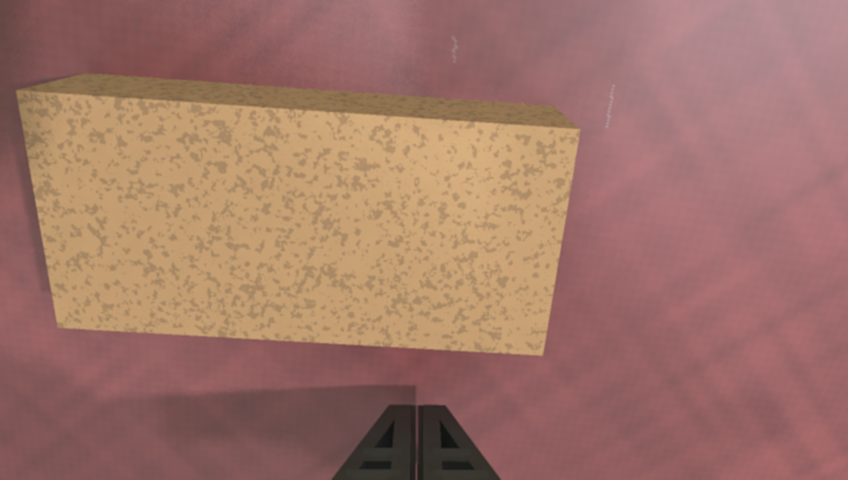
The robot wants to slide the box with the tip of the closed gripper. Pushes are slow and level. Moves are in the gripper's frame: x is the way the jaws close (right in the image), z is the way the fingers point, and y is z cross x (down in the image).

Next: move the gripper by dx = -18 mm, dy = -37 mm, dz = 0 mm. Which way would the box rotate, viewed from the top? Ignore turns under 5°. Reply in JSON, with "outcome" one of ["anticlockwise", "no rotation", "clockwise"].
{"outcome": "no rotation"}
